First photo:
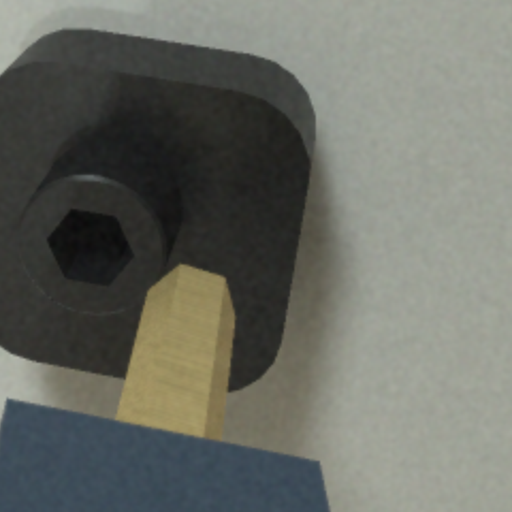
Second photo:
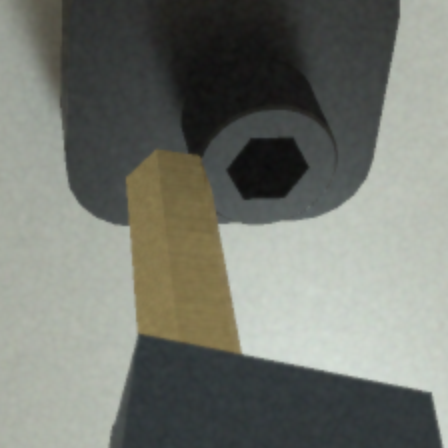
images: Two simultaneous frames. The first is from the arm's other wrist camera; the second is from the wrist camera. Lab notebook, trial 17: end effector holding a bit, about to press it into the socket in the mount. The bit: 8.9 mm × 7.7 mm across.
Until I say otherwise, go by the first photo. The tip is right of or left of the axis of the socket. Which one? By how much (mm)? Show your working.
Tip at (192, 301), socket at (90, 247)
Gap along the axis ≈ 4.0 mm
Pushed straight in, it lands at (197, 282)
Its miss has a component of 112.8 px right
Scale that way ≈ 9.83 px/mm
Offset = 112.8 / 9.83 = 11.5 mm
Answer: 11.5 mm right

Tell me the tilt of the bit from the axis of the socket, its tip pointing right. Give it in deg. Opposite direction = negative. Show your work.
Tip at (192, 301)
20 mm back along its center line: (170, 420)
If it were straight, that would be at (157, 414)
The difference has a component of 14.5 px right
At about 12.09 px/mm, that's 14.5 / 12.09 = 1.2 mm
Its tail end leans asin(1.2 / 20) = 3° that way, so its tip points left
Answer: -3

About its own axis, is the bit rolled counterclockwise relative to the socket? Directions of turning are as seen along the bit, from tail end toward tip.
no
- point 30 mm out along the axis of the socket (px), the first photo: (5, 410)
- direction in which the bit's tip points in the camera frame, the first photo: [0.13, -0.36, 0.92]
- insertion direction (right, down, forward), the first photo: [0.19, -0.34, 0.92]
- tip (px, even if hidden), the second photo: (168, 180)
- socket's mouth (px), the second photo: (268, 168)
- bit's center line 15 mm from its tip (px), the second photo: (181, 275)
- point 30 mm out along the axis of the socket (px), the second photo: (339, 369)
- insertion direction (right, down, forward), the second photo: [-0.20, -0.51, 0.84]
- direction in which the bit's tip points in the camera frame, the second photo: [-0.14, -0.49, 0.86]
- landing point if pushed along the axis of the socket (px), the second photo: (164, 158)
